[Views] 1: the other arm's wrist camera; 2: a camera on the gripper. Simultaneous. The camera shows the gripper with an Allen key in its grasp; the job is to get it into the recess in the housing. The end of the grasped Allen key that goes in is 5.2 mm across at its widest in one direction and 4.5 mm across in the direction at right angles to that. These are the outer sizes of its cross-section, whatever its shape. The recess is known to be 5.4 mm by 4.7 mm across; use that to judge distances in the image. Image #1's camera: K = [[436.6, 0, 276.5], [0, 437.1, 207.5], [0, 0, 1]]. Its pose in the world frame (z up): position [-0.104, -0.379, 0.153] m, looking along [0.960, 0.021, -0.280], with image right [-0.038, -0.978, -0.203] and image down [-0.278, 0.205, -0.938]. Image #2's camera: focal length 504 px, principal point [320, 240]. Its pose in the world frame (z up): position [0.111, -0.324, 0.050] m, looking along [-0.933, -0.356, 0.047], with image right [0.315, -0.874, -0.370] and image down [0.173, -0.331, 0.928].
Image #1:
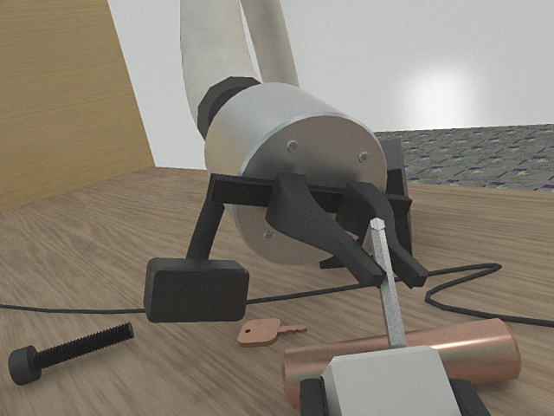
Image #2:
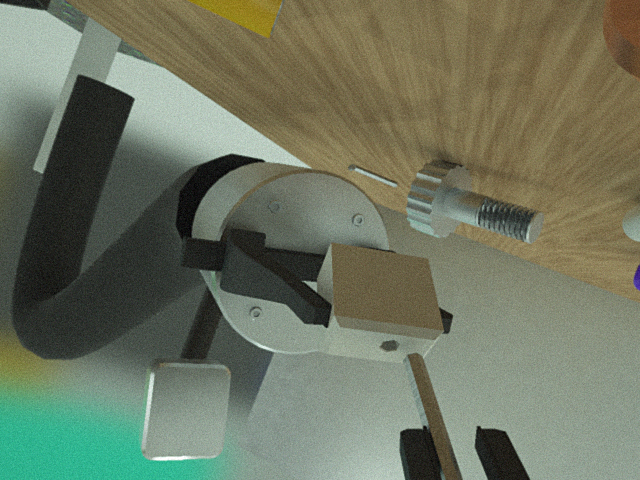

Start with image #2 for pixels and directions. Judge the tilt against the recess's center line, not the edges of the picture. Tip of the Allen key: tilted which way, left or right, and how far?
8° to the left
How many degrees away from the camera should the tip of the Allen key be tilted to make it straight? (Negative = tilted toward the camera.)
3°
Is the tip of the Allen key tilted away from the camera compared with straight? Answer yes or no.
no
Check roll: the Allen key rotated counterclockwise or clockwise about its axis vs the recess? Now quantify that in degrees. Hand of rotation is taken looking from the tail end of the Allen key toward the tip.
Clockwise, 6 degrees
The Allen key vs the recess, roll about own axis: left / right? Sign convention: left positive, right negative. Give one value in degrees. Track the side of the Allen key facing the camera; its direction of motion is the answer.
-6
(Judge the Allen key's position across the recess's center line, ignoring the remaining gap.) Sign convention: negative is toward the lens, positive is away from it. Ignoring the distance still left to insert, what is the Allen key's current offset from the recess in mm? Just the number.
2.8
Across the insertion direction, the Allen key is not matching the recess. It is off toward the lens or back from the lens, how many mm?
Back from the lens, 2.8 mm.
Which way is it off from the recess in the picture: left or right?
Right
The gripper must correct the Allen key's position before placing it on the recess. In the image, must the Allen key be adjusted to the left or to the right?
To the left
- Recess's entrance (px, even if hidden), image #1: [380, 358]
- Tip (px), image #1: [398, 347]
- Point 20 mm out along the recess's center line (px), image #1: [361, 292]
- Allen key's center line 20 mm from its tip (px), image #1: [386, 283]
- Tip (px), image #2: [412, 357]
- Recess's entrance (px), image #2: [390, 346]
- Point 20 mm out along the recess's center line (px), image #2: [399, 420]
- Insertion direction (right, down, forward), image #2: [-0.01, -0.72, 0.70]
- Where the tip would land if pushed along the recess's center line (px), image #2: [411, 349]
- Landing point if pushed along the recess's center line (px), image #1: [400, 355]
